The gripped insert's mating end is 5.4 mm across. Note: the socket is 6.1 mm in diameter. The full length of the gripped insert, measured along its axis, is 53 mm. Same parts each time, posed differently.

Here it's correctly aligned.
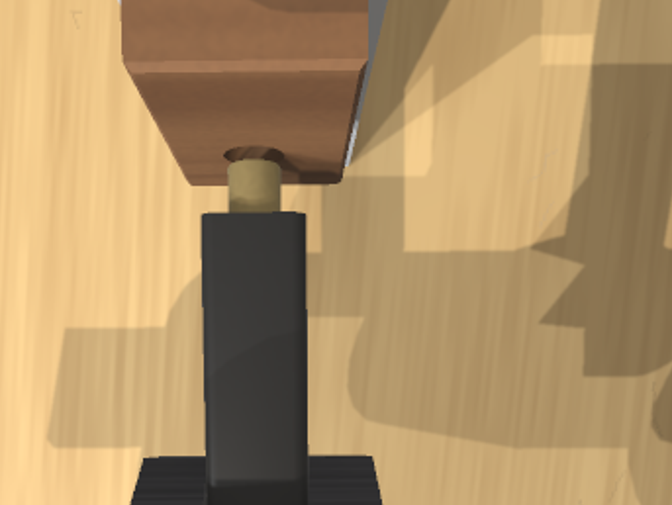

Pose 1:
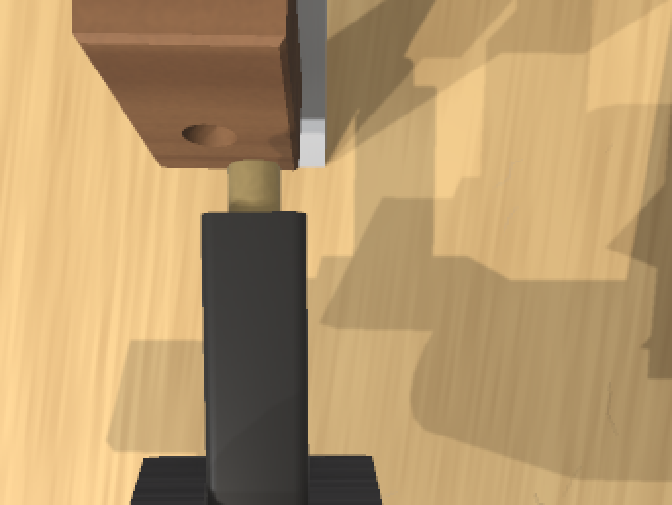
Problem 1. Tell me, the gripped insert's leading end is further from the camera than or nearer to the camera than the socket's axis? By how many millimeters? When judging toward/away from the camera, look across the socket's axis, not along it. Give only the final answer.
8 mm nearer
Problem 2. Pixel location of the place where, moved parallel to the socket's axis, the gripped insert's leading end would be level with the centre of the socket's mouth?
(256, 108)

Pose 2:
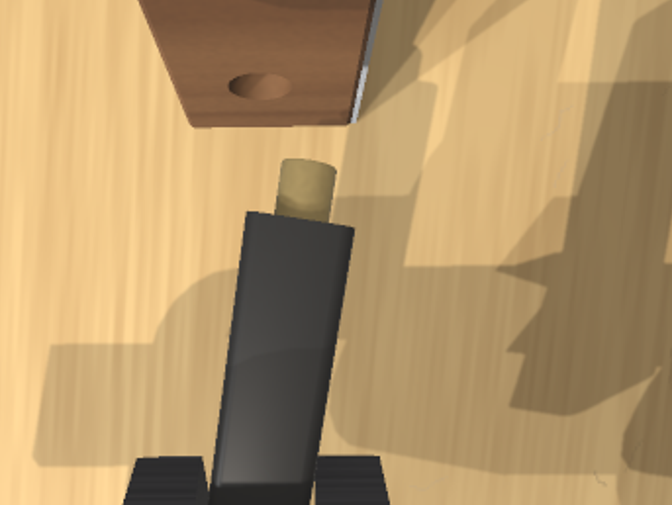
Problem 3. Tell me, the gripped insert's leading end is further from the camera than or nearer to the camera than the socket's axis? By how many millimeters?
0 mm
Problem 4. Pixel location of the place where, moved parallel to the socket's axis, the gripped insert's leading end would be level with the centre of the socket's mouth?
(308, 85)

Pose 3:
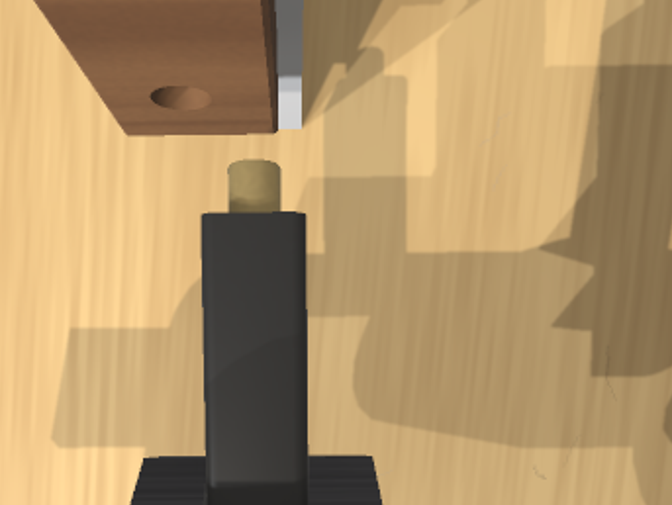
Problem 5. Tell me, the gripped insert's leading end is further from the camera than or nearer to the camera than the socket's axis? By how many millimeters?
1 mm nearer
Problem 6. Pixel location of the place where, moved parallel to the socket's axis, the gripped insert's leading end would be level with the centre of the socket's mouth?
(253, 95)

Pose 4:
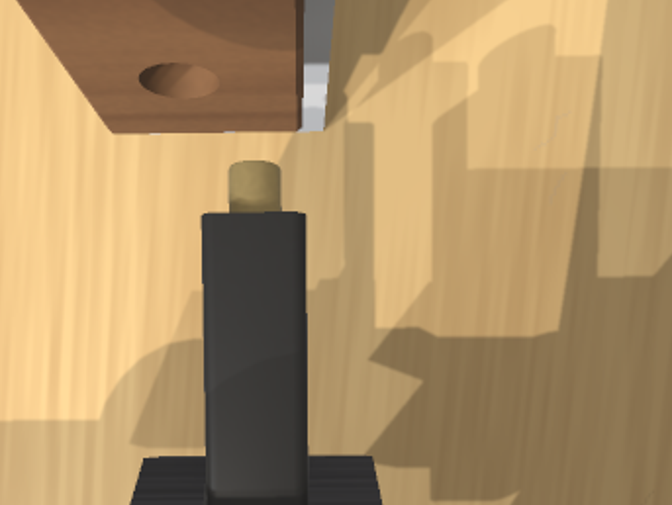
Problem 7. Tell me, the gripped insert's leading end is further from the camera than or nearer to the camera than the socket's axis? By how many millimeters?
17 mm further
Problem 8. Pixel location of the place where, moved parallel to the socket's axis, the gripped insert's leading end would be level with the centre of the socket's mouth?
(254, 158)

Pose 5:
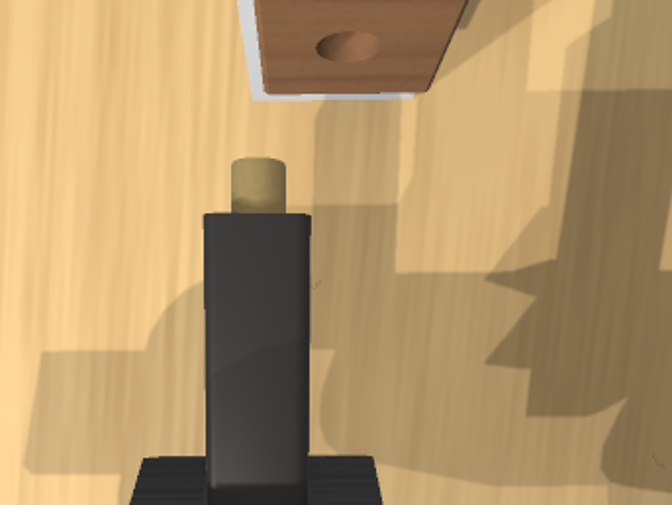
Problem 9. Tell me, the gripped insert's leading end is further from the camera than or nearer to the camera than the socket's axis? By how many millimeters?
3 mm further
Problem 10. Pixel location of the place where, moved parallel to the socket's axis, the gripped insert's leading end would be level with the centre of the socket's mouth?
(257, 64)

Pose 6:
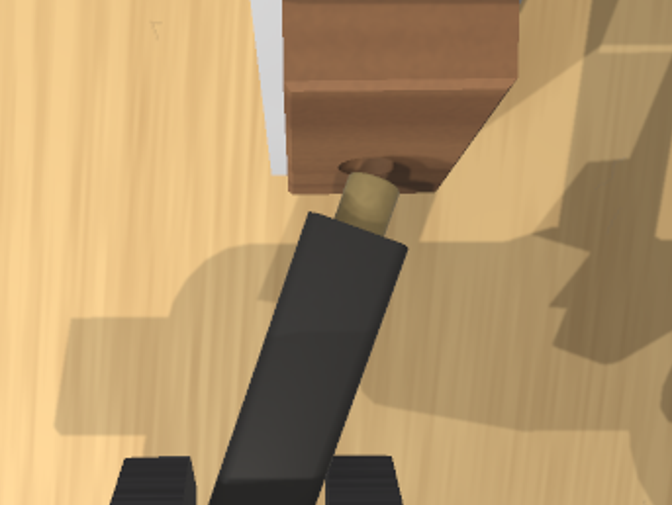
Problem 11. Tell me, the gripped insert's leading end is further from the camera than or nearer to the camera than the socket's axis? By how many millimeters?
3 mm nearer
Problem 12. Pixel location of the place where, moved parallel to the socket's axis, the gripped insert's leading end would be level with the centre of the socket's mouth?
(374, 156)

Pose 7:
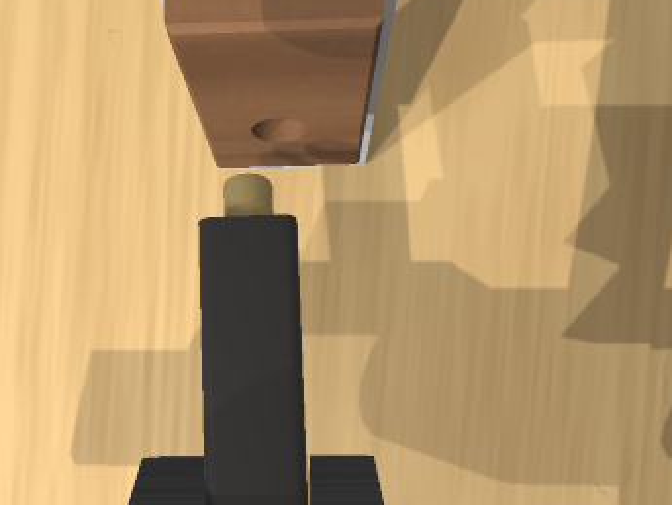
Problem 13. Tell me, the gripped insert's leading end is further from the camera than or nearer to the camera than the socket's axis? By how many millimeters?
0 mm
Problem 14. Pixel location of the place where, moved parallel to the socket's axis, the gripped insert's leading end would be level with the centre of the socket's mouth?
(247, 130)
